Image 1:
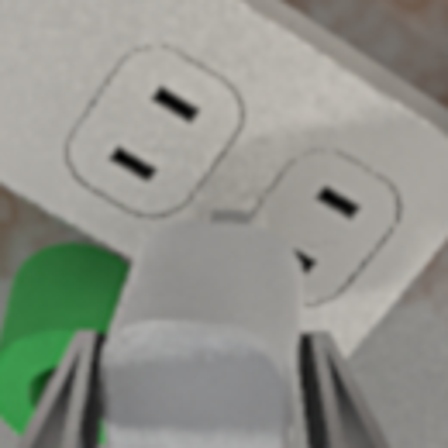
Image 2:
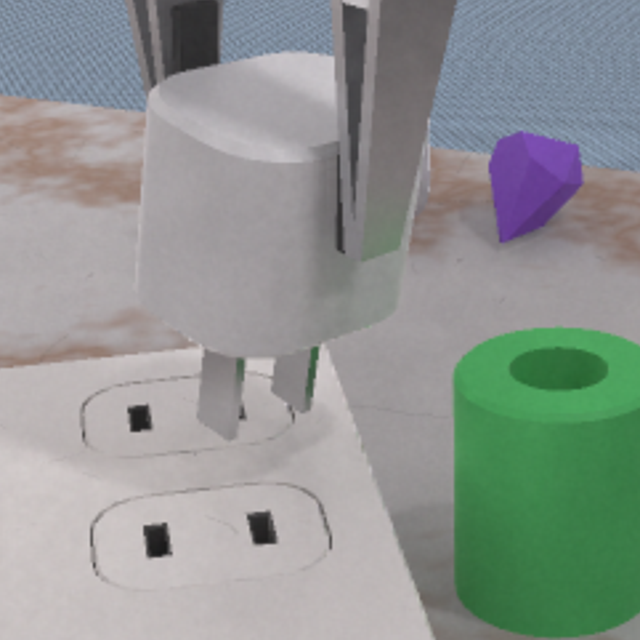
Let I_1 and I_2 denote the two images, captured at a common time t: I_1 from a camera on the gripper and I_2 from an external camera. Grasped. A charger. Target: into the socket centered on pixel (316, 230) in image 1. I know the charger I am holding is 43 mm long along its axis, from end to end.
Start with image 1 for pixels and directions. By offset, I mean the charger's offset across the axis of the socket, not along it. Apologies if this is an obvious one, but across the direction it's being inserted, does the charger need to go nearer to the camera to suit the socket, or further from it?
further
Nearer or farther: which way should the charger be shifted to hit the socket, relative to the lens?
Farther
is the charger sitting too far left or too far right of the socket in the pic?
too far left
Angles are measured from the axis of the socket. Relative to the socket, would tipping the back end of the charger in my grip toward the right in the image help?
Yes
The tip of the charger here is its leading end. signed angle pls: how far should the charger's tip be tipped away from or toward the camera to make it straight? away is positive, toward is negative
+2°
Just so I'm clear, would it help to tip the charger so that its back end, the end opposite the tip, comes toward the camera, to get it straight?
Yes
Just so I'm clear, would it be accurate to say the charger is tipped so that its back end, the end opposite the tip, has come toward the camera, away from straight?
No
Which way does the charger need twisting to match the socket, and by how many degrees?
Clockwise, 34°
